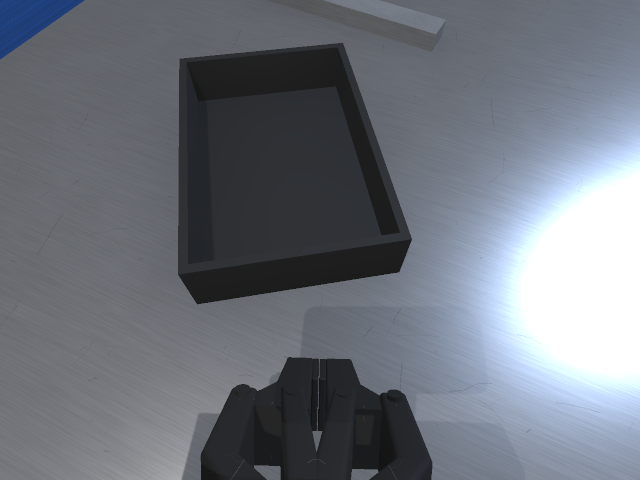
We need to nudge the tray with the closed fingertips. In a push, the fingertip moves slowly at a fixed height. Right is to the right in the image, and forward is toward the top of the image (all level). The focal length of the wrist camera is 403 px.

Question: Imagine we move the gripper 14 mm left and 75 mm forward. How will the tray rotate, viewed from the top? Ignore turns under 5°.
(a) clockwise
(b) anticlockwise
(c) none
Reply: c

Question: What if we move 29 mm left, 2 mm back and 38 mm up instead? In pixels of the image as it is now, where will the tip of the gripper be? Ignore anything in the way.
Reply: [217, 360]

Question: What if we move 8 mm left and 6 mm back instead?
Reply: [296, 399]
